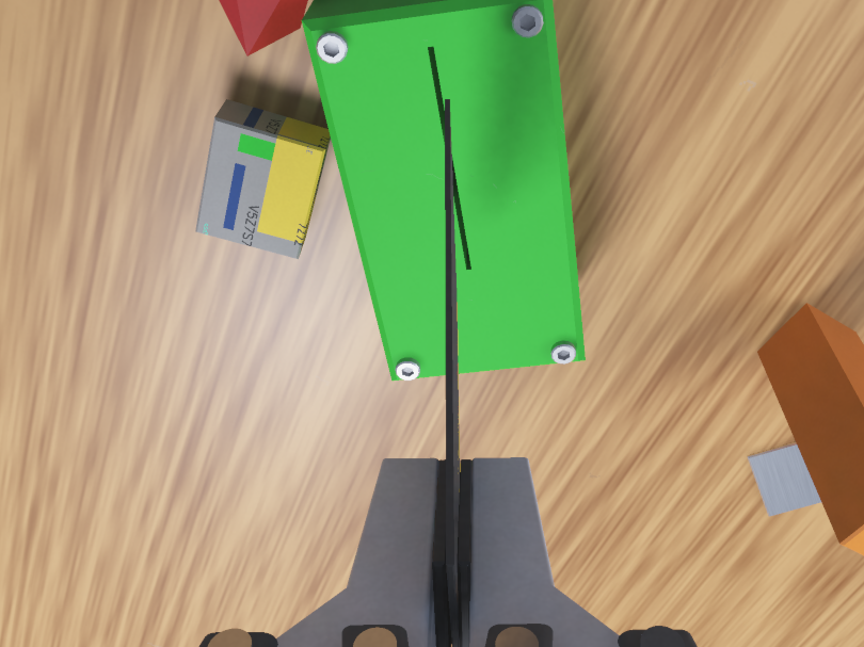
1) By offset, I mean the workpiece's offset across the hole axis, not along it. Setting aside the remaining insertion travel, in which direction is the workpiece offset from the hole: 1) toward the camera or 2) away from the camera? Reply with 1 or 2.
1

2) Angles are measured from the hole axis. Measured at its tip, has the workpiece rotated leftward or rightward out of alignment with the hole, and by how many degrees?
Leftward, 3°

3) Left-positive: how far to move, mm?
0.8 mm

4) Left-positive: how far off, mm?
-0.8 mm

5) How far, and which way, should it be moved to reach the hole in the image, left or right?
0.8 mm left

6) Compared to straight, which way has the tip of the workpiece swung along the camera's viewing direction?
Toward the camera

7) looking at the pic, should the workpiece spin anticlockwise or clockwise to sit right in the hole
anticlockwise

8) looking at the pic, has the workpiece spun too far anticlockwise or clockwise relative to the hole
clockwise

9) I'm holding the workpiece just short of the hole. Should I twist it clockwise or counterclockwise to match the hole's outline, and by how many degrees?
Counterclockwise, 7 degrees.
